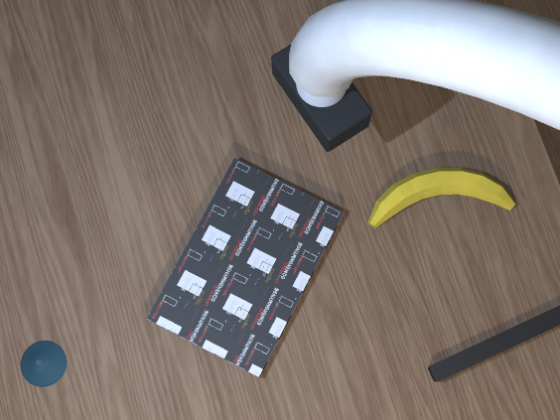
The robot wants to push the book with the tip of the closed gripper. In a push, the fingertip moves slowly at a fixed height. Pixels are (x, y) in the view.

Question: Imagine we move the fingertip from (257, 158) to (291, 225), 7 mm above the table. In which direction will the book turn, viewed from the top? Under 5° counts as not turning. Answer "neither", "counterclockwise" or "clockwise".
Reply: clockwise
